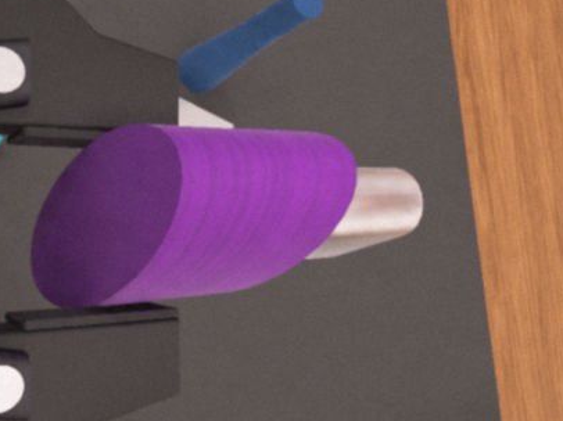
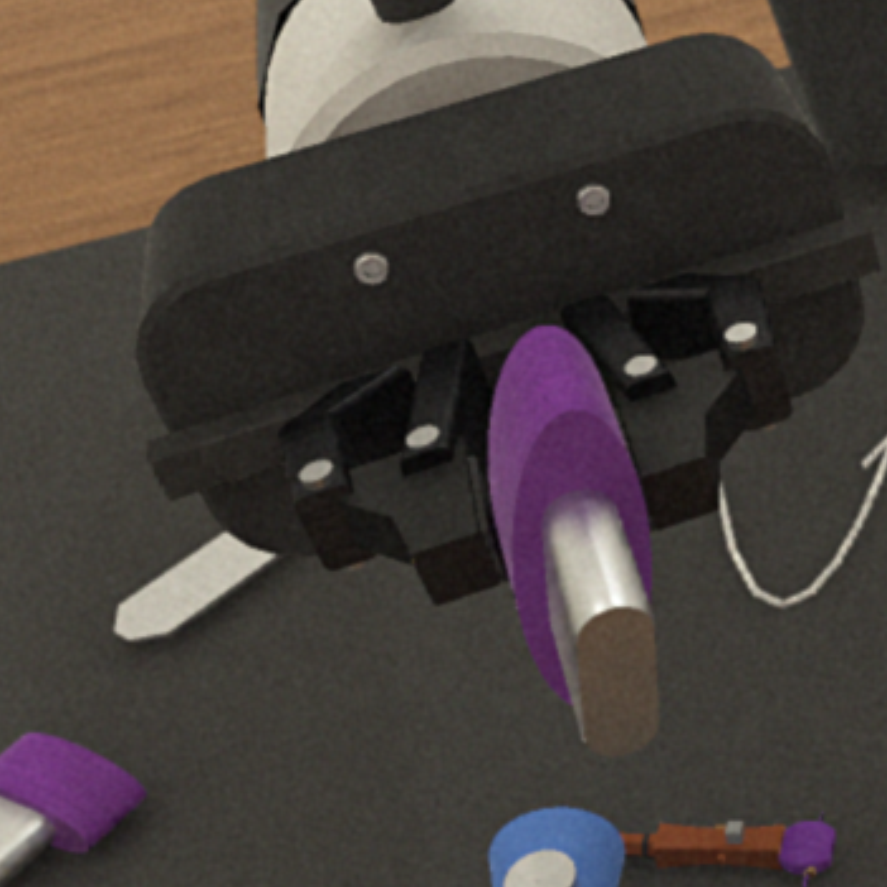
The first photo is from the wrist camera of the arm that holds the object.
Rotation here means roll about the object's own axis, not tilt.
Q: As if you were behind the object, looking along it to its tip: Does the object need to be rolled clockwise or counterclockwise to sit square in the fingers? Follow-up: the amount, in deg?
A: clockwise, 12°
